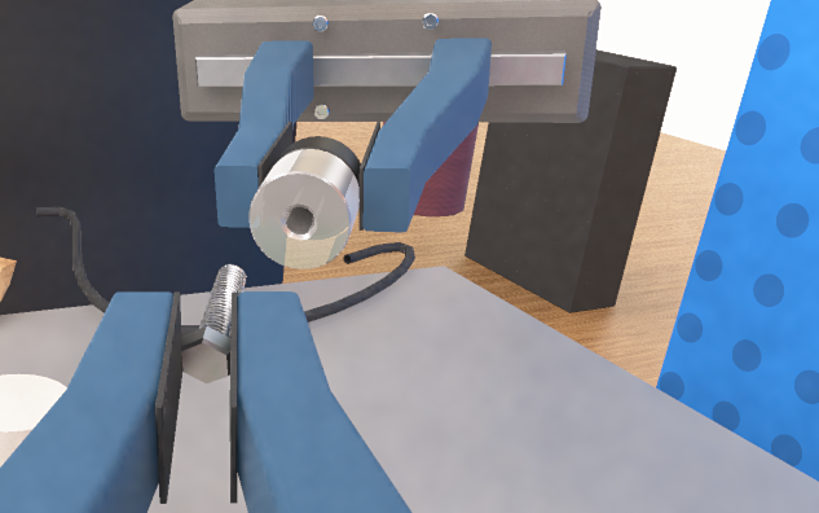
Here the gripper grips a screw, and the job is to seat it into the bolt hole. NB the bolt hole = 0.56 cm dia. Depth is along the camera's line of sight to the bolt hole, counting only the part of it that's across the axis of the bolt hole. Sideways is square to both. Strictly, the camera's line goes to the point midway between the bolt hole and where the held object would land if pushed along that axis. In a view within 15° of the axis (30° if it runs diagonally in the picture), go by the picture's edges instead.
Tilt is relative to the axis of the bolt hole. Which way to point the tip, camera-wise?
Away from the camera.

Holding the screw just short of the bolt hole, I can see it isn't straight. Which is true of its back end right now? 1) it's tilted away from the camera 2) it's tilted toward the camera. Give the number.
1

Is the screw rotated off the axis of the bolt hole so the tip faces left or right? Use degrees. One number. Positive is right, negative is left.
-7

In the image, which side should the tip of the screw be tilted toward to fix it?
Right
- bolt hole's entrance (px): [299, 222]
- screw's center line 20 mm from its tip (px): [208, 352]
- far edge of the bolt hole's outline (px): [292, 234]
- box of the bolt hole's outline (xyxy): [284, 208, 313, 236]
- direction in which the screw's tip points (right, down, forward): [0.17, -0.64, 0.75]
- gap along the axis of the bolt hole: 27 mm
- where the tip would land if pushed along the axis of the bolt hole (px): [265, 218]
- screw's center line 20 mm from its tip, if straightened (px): [200, 331]
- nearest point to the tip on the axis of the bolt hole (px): [271, 280]
